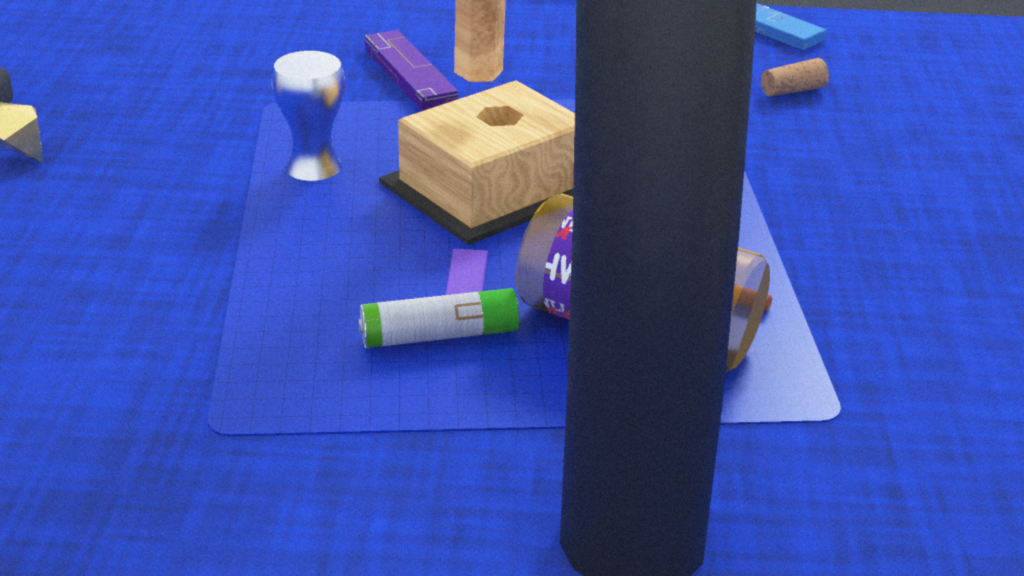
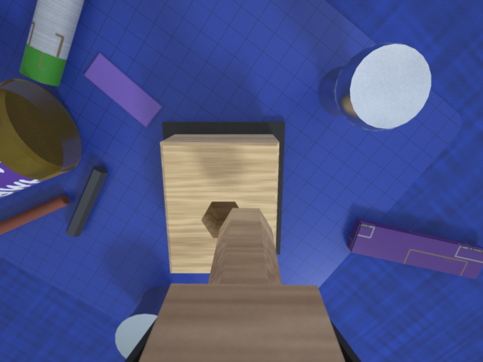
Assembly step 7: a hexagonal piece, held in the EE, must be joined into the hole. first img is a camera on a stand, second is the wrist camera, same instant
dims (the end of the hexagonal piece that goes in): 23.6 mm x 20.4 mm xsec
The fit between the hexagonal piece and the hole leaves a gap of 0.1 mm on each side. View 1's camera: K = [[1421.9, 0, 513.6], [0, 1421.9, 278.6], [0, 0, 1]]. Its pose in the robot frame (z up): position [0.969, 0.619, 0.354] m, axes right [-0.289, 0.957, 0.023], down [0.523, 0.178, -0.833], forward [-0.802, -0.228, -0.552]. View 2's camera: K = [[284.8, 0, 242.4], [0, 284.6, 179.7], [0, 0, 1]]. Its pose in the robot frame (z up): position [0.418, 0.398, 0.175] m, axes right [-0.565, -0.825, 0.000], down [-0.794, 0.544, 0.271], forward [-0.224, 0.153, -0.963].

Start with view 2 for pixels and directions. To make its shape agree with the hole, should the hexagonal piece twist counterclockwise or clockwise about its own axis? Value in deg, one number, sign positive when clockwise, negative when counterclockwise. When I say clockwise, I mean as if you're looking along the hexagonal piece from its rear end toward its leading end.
0
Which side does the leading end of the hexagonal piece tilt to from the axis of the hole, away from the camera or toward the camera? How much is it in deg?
Toward, 1°
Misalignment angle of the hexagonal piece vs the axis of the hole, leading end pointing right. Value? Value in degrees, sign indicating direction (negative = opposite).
1
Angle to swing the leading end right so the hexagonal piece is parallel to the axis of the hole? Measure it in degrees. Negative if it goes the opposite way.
-1
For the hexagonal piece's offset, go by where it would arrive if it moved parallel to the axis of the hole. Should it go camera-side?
No.
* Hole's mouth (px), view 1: [499, 116]
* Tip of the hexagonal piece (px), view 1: [478, 73]
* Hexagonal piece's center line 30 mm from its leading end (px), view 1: [480, 15]
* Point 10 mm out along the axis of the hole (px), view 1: [500, 97]
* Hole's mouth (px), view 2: [223, 220]
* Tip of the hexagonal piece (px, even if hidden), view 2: [245, 228]
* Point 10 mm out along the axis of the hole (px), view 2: [222, 228]
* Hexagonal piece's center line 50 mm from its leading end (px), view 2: [244, 305]
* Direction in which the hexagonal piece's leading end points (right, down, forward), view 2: [0.02, -0.28, 0.96]
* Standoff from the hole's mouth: 20 mm
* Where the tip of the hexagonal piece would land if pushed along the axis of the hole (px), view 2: [245, 211]
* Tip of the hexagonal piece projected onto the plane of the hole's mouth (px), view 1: [478, 110]
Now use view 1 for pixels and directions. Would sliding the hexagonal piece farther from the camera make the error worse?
Yes
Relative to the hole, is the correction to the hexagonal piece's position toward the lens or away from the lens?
Toward the lens
